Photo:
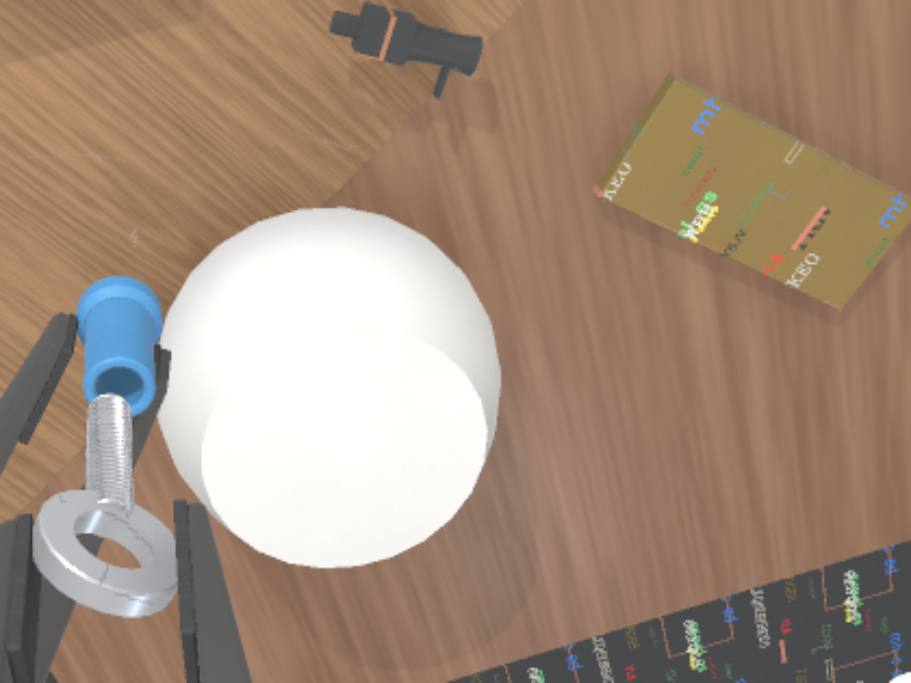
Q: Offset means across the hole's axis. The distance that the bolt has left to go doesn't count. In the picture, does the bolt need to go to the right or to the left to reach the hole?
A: It needs to go to the right.
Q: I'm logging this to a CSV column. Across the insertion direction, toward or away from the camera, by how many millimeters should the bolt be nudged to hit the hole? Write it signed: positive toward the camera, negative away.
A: -2
